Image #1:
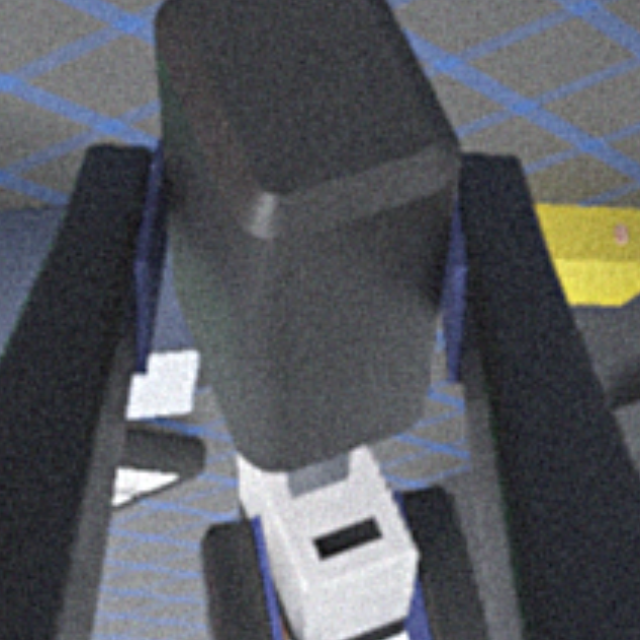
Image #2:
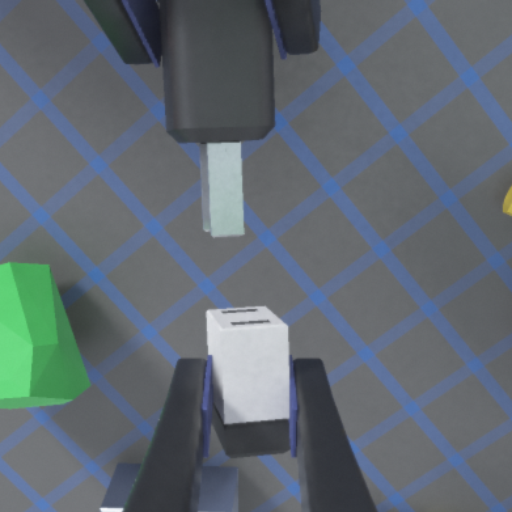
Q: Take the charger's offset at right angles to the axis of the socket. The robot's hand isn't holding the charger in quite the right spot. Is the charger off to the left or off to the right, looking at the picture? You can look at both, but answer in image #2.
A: It's off to the left.
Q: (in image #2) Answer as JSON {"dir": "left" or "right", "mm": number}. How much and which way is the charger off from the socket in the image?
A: {"dir": "left", "mm": 3.8}
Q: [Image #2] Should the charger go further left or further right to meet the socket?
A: right
